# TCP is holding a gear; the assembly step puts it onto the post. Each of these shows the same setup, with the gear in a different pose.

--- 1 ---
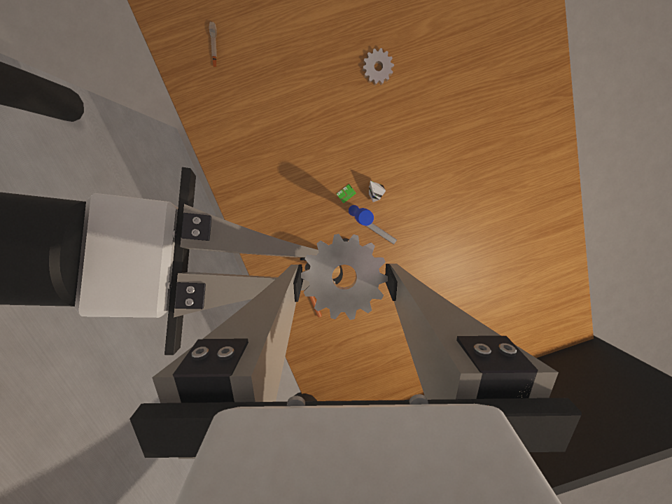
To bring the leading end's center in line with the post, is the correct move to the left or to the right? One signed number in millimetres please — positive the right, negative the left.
-3.8

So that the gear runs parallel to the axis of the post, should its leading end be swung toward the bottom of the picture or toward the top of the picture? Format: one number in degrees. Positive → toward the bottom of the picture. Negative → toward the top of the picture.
4

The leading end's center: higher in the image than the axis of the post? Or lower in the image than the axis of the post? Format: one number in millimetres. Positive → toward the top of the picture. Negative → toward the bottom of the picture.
-2.9

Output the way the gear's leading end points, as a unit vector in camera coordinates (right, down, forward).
[-0.01, -0.04, 1.00]

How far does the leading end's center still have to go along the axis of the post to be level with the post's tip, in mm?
Hard to tell from nearly end-on: about 5 to 28 mm. A look from the side would help.

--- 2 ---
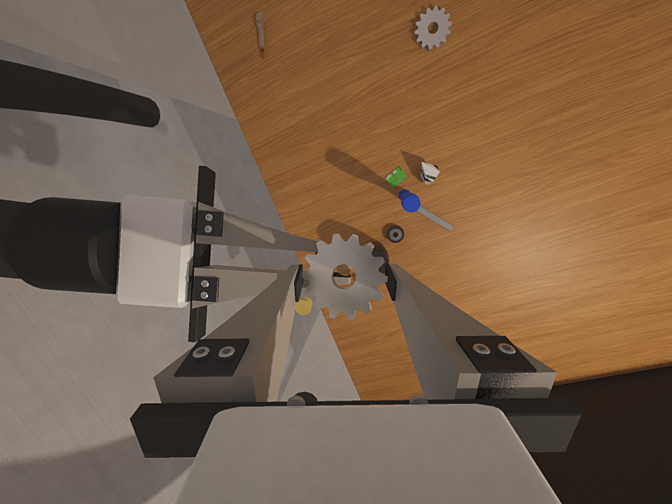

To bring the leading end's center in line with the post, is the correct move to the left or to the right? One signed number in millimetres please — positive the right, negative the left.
-0.1

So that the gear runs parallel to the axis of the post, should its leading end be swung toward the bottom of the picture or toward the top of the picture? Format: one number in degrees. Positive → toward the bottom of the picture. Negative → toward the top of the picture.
-1

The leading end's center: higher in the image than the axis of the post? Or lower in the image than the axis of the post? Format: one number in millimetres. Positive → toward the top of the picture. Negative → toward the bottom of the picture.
-5.4

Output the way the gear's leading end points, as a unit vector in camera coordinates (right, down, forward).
[0.13, -0.02, 0.99]

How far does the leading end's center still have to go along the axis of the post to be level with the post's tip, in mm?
Hard to tell from nearly end-on: about 0 to 13 mm. A look from the side would help.

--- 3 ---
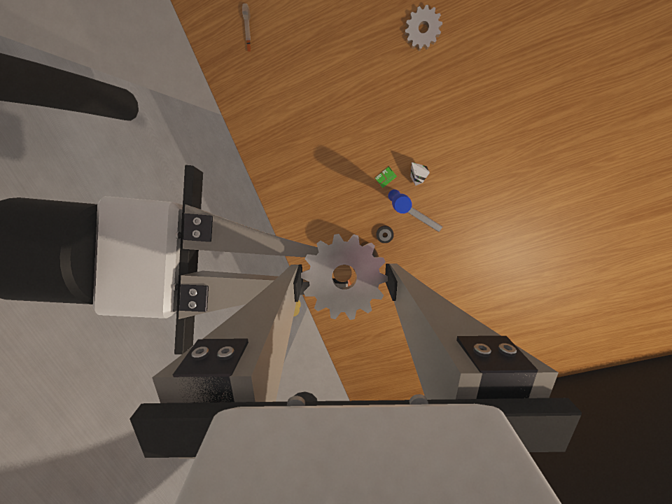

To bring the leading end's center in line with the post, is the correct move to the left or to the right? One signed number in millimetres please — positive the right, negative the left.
-0.9

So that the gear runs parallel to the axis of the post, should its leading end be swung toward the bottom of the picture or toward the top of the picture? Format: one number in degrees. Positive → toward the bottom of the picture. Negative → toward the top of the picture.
0

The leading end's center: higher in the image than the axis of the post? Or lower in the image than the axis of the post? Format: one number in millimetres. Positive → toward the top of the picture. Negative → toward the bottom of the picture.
-1.6

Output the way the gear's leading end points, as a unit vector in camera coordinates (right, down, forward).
[-0.01, -0.04, 1.00]

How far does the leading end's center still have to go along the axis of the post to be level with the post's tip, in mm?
Hard to tell from nearly end-on: about 0 to 5 mm. A look from the side would help.

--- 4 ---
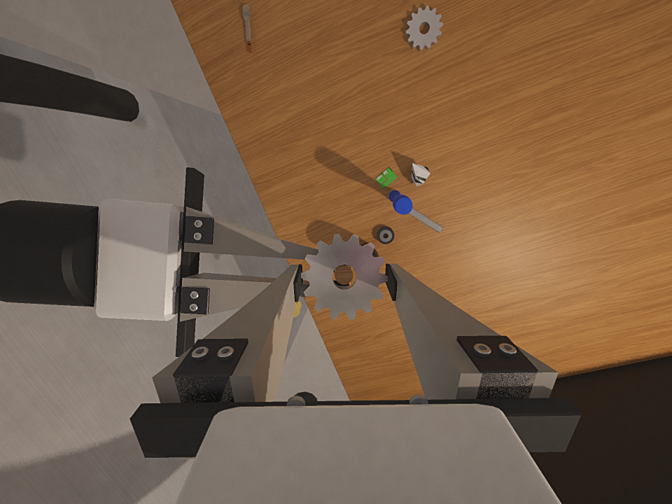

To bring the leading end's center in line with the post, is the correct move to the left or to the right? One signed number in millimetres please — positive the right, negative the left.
0.0

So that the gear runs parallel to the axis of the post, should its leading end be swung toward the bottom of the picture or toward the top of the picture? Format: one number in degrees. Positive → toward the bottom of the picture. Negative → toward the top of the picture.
0

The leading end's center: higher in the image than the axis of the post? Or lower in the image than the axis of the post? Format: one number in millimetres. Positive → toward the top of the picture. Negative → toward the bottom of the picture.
0.0

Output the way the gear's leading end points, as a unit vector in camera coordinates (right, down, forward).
[-0.01, -0.04, 1.00]

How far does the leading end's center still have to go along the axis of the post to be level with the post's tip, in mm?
Hard to tell from nearly end-on: about 0 to 5 mm. A look from the side would help.

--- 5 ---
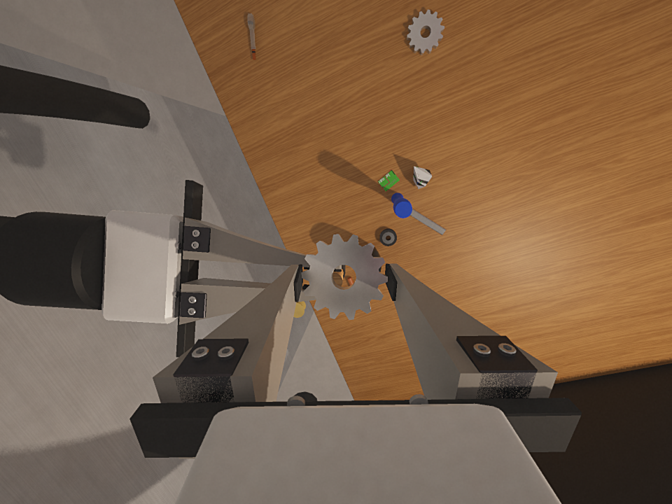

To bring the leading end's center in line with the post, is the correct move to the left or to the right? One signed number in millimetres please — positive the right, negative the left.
-7.9

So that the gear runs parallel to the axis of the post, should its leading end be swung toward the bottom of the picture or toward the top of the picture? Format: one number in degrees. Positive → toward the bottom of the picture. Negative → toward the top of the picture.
0

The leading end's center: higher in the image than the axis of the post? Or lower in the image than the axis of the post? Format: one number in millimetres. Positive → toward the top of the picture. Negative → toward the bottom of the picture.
5.5

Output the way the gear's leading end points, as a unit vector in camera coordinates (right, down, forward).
[0.08, -0.05, 1.00]

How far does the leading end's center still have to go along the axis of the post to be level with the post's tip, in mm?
Hard to tell from nearly end-on: about 0 to 13 mm. A look from the side would help.

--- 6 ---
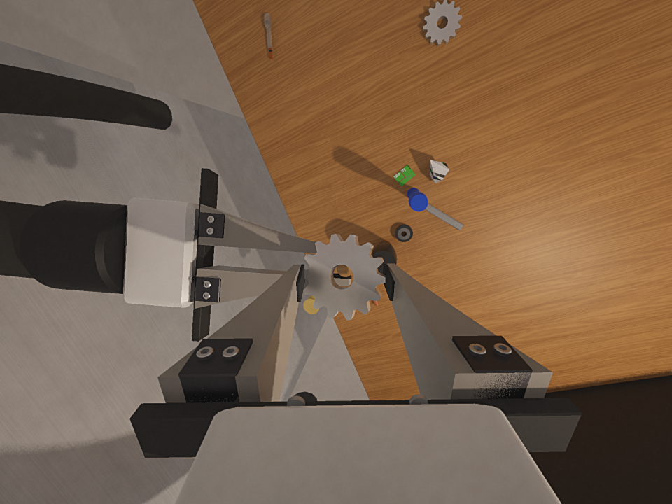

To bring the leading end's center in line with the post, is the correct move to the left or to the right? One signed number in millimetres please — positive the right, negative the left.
-0.2

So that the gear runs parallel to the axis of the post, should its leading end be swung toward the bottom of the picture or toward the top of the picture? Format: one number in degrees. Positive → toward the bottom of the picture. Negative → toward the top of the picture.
0

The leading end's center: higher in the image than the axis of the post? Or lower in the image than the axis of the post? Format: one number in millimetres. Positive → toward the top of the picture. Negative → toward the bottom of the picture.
-4.4

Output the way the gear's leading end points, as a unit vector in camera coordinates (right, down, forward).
[0.25, -0.04, 0.97]

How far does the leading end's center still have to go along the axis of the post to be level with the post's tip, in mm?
Hard to tell from nearly end-on: about 0 to 12 mm. A look from the side would help.

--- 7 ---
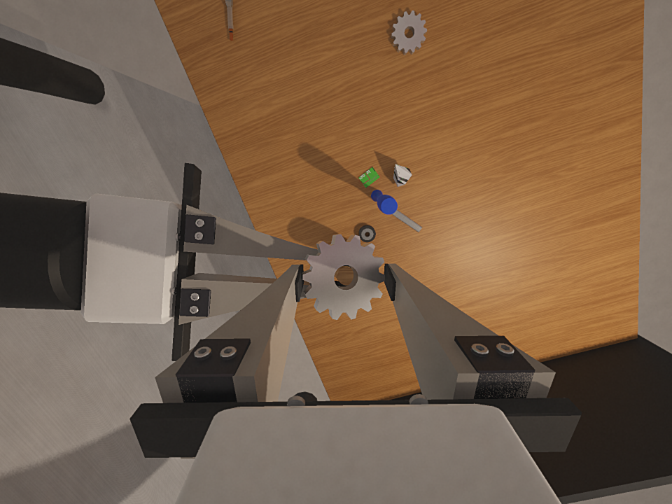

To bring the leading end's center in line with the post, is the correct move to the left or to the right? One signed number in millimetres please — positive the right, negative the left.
3.6

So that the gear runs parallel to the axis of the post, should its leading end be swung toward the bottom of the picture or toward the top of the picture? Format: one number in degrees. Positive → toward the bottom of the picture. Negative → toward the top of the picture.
1

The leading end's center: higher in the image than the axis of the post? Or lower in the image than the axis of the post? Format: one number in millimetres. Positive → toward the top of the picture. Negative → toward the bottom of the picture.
1.0

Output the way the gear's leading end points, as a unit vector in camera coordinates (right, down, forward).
[-0.24, -0.08, 0.97]

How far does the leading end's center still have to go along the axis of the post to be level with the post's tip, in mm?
Hard to tell from nearly end-on: about 0 to 7 mm. A look from the side would help.

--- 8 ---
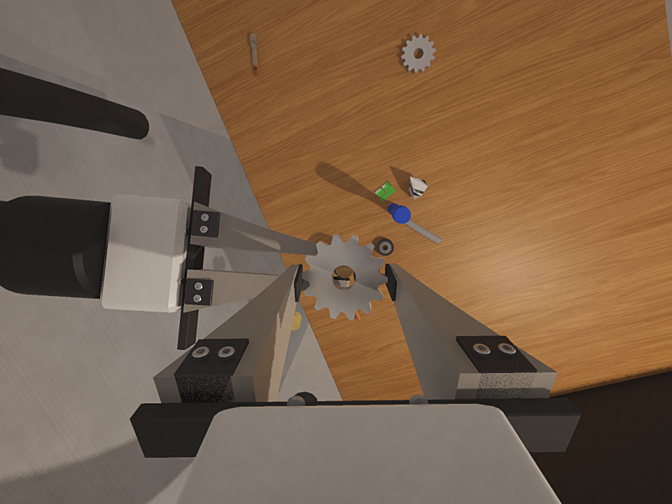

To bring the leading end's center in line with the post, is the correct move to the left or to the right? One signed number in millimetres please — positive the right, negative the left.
-0.3

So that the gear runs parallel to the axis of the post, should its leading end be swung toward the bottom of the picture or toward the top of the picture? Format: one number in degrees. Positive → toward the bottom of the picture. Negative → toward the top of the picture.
7

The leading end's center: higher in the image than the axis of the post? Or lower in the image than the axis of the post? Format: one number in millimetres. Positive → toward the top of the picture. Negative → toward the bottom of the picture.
-4.5

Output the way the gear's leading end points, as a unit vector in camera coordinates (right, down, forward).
[0.12, -0.09, 0.99]

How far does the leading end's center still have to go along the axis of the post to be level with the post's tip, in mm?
Hard to tell from nearly end-on: about 0 to 10 mm. A look from the side would help.
